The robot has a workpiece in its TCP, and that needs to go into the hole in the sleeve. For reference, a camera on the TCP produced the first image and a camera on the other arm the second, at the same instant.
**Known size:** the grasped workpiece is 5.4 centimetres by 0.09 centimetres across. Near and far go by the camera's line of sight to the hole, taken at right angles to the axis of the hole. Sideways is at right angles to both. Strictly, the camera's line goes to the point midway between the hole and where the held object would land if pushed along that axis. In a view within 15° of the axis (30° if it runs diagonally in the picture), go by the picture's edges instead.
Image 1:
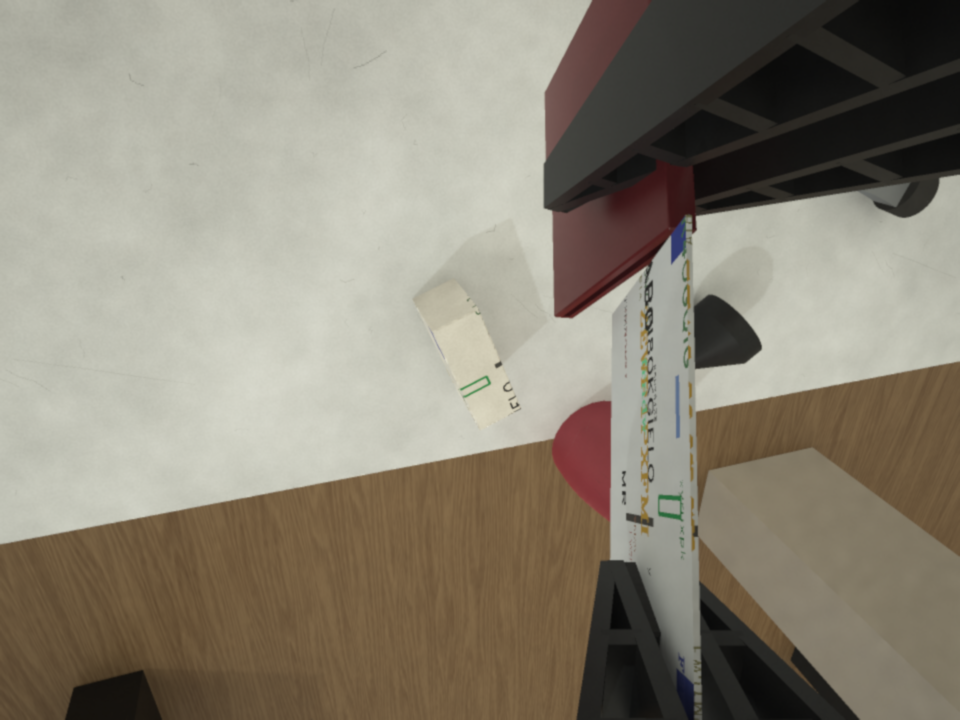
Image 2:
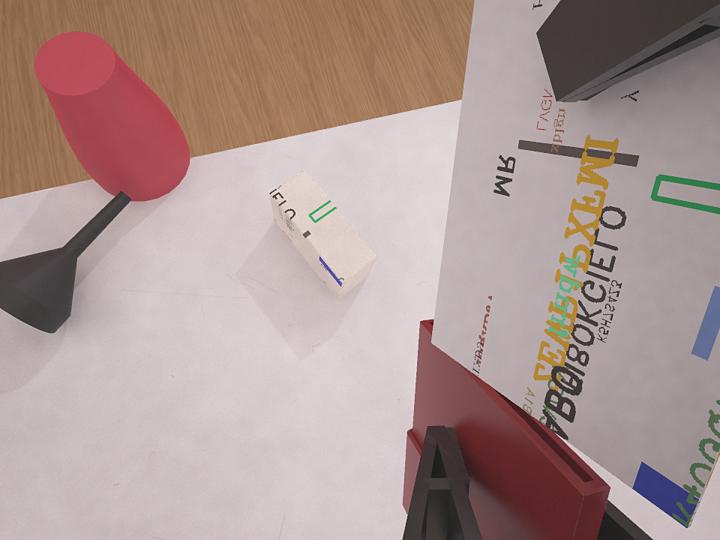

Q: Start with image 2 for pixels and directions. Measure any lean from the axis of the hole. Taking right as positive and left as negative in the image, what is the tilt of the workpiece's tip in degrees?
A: -2°
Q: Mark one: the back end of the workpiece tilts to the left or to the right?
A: right
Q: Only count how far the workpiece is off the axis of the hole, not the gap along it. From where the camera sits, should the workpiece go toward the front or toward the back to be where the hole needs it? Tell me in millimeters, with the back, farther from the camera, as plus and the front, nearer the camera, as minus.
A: +10.5 mm
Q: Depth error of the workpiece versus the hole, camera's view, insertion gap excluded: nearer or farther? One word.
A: nearer
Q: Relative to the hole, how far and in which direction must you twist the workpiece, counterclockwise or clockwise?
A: Twist it 13° clockwise.
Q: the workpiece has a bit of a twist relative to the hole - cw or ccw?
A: ccw
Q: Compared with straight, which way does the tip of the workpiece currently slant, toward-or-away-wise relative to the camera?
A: Toward the camera
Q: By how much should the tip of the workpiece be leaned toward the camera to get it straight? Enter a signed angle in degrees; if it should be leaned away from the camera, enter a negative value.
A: -2°
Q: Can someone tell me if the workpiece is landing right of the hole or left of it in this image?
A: It's landing right of it.
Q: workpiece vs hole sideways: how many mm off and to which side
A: 7.4 mm, right
